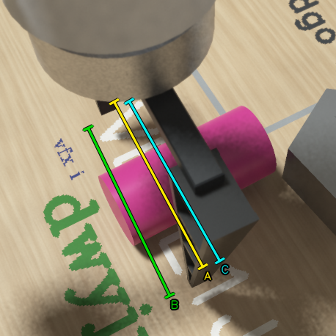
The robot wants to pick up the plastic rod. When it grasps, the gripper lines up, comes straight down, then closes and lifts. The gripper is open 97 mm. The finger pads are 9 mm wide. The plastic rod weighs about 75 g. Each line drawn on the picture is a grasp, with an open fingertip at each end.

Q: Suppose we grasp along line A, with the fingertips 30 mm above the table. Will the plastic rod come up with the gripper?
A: No
